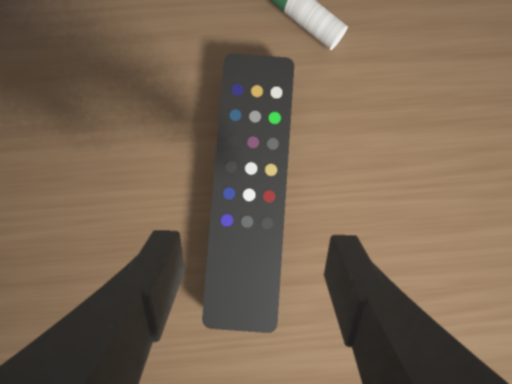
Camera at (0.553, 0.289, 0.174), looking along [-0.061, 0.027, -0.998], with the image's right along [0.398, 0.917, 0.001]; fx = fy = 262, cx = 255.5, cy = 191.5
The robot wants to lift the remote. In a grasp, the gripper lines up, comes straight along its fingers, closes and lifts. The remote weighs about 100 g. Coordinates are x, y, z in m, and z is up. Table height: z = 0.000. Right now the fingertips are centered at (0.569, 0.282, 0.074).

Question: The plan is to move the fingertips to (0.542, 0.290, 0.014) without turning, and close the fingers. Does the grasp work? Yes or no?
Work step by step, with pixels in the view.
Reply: Open fingertips: (205, 190) and (293, 192)
Their height above the table: 0.014 m
Way in: clear.
The fingers overlap it by 0.009 m from their tips.
Width at the pads: 0.044 m
Once gripped, the pads press on it head-on.
Weight: about 100 g
Center of mass: (250, 189)
The pads can hold that.
Answer: Yes
